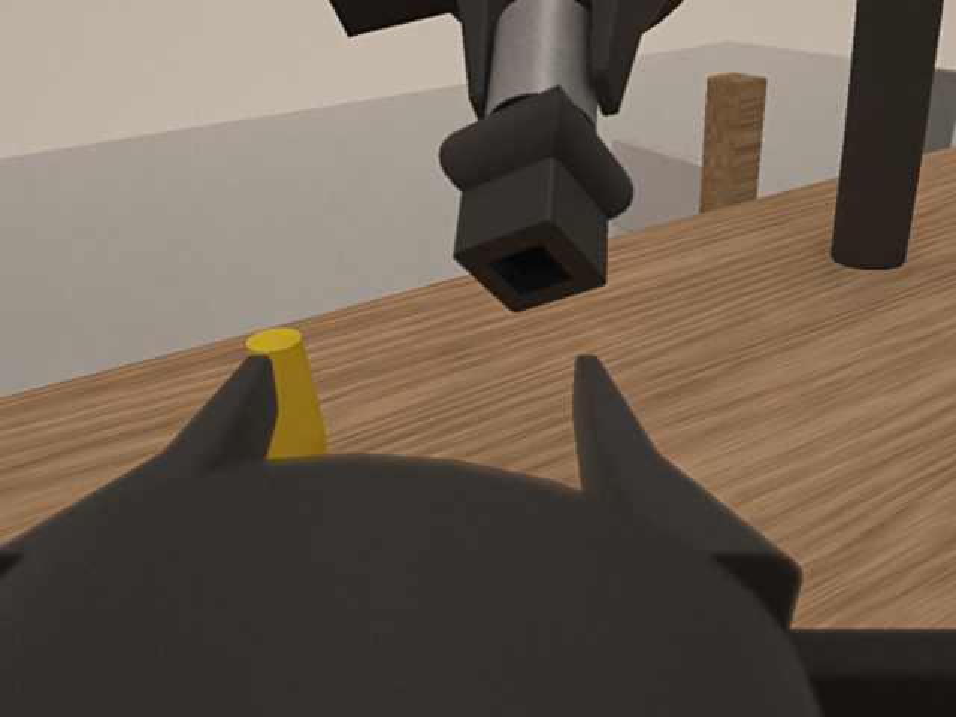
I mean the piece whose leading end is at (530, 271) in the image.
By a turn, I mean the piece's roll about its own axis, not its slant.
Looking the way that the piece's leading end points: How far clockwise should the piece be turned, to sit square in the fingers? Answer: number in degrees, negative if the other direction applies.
-16

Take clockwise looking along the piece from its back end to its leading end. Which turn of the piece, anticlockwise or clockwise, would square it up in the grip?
anticlockwise

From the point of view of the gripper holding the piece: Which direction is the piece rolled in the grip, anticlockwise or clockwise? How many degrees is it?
clockwise, 16 degrees
